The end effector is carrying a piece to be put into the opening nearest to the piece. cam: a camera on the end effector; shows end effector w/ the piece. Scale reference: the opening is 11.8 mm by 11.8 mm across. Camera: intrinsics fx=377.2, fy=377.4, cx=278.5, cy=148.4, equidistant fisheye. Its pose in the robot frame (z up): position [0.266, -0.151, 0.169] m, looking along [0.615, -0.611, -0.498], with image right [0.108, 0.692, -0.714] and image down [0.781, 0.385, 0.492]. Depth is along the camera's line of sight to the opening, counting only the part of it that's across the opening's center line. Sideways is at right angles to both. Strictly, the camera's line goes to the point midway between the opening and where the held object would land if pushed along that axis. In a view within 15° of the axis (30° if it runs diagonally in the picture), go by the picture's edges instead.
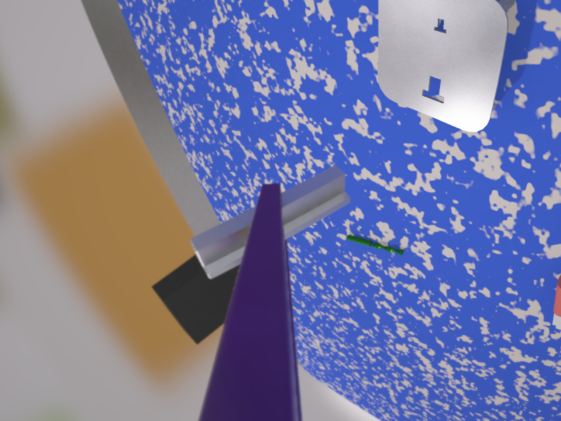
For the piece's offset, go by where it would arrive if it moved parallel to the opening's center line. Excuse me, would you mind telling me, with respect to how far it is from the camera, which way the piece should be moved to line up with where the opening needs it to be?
Farther from the camera
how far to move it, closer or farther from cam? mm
farther, 2.0 mm
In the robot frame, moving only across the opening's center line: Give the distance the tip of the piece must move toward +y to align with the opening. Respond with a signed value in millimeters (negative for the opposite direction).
-3.6
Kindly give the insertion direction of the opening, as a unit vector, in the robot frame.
[0.00, 0.00, -1.00]
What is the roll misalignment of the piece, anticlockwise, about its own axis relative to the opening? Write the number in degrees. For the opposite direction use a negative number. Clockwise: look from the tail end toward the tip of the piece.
-1
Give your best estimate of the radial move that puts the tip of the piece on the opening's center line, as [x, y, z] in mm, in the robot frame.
[0.0, -3.6, 0.0]
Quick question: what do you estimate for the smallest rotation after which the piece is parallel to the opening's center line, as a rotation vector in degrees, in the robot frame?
[-13, -1, 0]
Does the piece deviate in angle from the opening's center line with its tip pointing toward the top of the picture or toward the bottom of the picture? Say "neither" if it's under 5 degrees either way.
down
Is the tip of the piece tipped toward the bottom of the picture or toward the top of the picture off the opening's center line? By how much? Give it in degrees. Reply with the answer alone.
down, 11 degrees
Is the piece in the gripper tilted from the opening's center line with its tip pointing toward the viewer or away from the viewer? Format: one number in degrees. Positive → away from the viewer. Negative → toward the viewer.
-8
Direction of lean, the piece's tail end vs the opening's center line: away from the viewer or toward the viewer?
away
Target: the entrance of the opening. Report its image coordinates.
(434, 88)
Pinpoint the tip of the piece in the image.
(341, 181)
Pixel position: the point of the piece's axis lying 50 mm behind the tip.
(204, 252)
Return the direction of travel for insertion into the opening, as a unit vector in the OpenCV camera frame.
[0.71, -0.49, 0.50]
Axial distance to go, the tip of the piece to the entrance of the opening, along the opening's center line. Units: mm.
75.5 mm
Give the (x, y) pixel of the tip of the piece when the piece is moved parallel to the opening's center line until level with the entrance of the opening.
(440, 91)
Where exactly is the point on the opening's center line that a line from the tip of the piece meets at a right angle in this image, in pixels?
(332, 176)
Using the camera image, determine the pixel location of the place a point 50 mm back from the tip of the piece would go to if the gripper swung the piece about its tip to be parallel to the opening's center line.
(224, 277)
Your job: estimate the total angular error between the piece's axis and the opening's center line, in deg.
13 degrees
